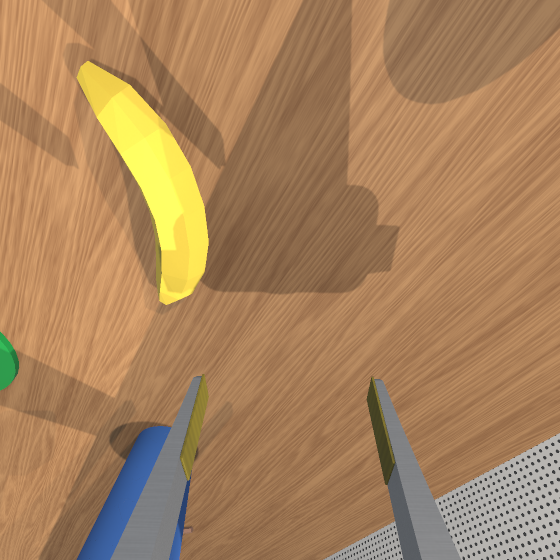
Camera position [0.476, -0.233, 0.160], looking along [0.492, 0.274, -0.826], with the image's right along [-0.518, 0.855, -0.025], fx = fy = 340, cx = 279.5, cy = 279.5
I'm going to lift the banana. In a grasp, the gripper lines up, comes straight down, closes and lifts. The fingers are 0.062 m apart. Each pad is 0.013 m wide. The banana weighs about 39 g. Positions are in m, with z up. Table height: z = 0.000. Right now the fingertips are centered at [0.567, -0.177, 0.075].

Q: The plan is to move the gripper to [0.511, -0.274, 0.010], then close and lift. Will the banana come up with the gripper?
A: No.

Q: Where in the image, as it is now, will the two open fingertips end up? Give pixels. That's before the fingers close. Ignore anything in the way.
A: [69, 76] and [230, 75]

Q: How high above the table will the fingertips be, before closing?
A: 0.010 m

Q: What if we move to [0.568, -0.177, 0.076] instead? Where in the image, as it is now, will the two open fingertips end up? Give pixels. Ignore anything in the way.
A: [205, 389] and [367, 391]

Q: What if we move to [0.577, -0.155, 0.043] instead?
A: [253, 359] and [379, 361]

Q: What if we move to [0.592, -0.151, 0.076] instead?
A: [235, 438] and [377, 441]

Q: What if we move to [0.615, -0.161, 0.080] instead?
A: [192, 463] and [329, 466]

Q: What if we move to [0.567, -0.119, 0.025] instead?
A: [321, 348] and [434, 349]

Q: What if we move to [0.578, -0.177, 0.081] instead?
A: [191, 414] and [353, 417]

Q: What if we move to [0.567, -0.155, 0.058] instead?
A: [259, 371] and [400, 373]
